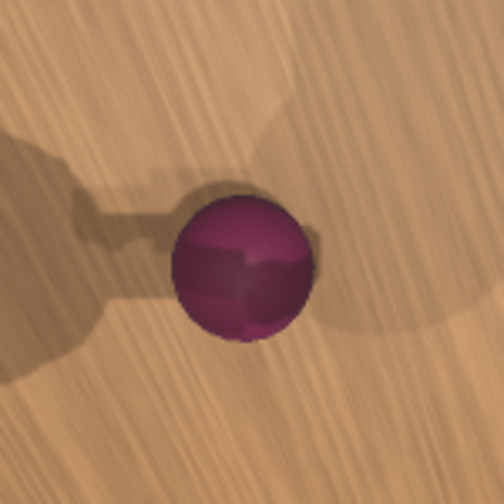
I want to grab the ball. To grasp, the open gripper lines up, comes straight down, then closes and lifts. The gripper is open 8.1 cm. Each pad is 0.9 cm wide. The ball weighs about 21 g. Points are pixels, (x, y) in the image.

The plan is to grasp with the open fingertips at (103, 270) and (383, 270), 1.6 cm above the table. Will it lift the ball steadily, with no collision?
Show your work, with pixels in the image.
Way in: clear.
The fingers overlap it by 2.5 cm from their tips.
Width at the pads: 4.0 cm
Once gripped, the pads press on it head-on.
Weight: about 21 g
Center of mass: (243, 269), 0.2 cm horizontally from the middle of where it's gripped
The pads can hold that.
Answer: Yes
